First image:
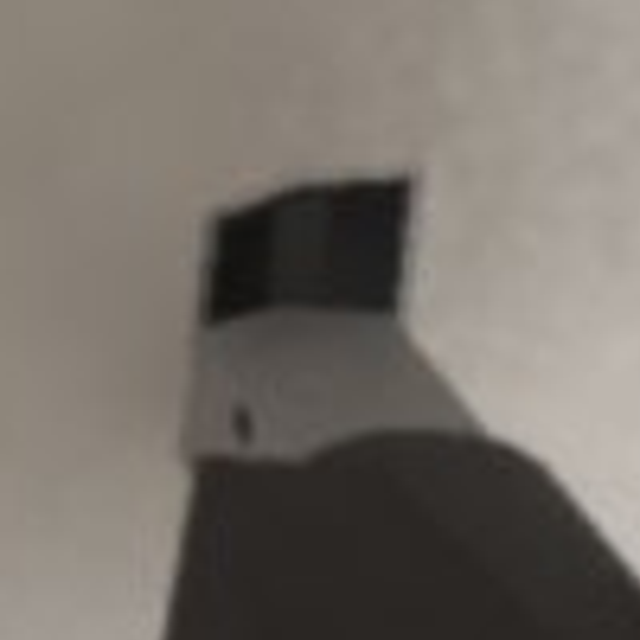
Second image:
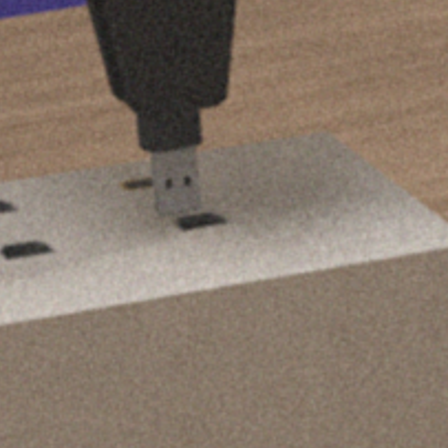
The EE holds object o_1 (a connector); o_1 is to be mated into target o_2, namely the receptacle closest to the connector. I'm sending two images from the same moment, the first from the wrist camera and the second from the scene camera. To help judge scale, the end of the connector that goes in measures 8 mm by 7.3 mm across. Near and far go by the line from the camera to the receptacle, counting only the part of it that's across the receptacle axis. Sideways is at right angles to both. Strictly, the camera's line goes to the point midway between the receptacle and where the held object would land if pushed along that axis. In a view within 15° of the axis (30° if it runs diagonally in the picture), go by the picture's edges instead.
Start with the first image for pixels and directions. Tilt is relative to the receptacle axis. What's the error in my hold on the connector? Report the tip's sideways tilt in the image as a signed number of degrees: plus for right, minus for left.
5°

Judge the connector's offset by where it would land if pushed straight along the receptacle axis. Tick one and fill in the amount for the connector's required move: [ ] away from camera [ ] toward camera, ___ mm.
Toward camera, 1.4 mm

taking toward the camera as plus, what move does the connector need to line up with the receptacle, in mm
+1.4 mm

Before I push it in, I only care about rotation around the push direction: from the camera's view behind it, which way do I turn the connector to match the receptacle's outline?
Counterclockwise

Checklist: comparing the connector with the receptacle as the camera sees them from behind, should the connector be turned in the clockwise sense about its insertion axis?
No

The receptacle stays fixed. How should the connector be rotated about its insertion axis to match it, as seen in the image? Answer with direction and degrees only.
counterclockwise 5 degrees

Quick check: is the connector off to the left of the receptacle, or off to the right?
It's off to the left.

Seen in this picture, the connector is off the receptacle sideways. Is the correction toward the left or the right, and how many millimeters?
Toward the right, 4.0 mm

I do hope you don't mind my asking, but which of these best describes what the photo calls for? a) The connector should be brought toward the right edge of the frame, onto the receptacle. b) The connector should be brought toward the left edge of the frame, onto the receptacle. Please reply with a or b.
a
